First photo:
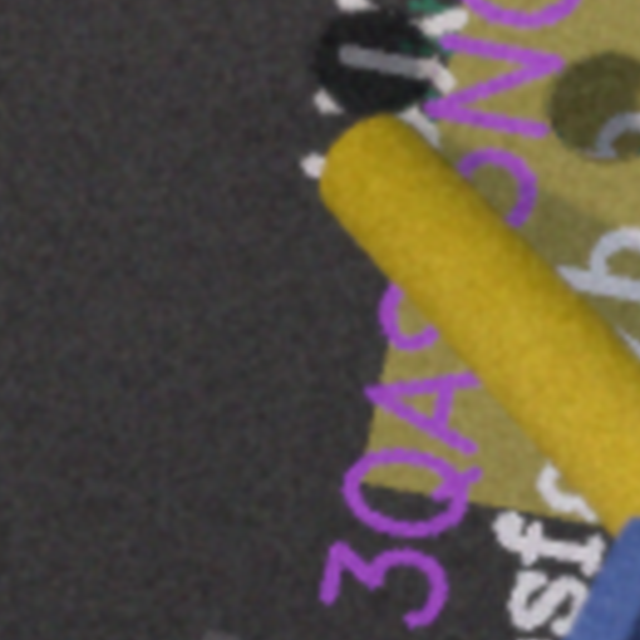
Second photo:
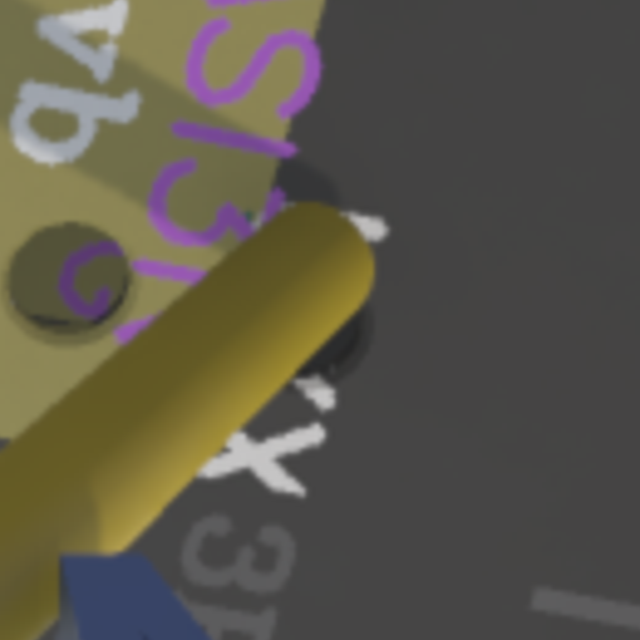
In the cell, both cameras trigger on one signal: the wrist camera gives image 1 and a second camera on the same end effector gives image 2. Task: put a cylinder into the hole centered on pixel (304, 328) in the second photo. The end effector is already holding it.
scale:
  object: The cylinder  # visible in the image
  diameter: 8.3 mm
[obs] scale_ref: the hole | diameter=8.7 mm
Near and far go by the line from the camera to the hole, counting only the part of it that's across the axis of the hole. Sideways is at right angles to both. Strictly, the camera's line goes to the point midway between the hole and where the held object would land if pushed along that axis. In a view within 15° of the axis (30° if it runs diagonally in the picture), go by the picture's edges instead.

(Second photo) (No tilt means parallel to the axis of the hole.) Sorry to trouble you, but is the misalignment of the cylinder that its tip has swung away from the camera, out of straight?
Yes
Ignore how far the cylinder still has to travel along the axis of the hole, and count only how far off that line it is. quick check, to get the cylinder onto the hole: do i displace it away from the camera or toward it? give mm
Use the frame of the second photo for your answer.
away from the camera, 5.8 mm
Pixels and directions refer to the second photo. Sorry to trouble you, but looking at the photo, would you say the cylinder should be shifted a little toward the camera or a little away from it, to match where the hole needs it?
away
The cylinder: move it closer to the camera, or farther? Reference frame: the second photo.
Farther
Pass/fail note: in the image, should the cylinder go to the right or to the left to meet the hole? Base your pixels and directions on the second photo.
To the left
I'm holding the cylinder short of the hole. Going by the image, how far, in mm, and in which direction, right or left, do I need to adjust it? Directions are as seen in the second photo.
3.0 mm, left
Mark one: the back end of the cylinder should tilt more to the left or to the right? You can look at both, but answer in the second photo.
right
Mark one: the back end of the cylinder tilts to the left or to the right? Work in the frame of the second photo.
left
